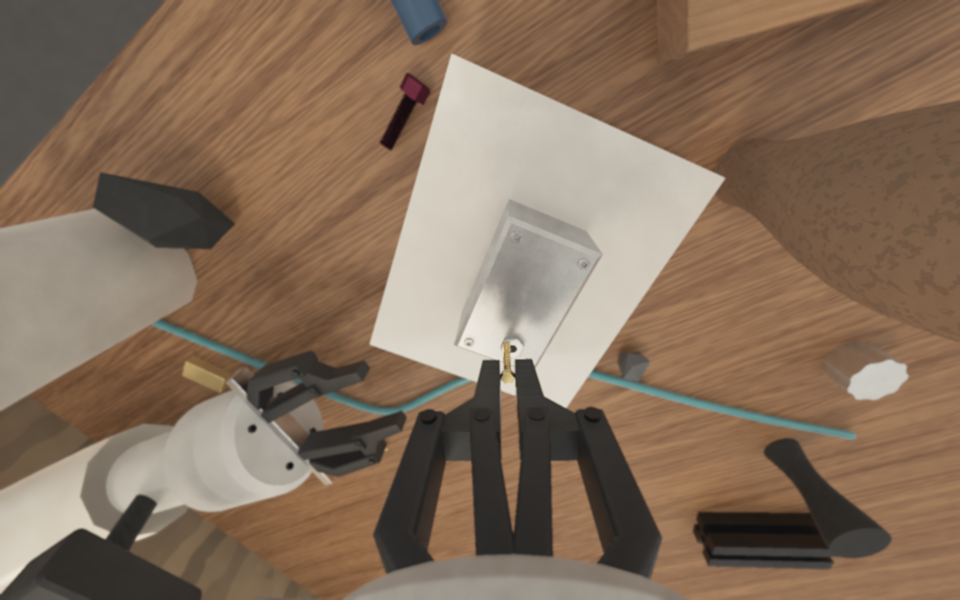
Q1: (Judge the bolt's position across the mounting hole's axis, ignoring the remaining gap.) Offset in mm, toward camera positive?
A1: 2.7 mm
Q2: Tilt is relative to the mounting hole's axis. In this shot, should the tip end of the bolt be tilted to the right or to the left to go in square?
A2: It should be tilted to the right.
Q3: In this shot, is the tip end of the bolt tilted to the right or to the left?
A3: It's tilted to the left.
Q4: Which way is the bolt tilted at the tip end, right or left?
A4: Left
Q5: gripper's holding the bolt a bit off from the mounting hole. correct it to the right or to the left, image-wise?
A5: to the right
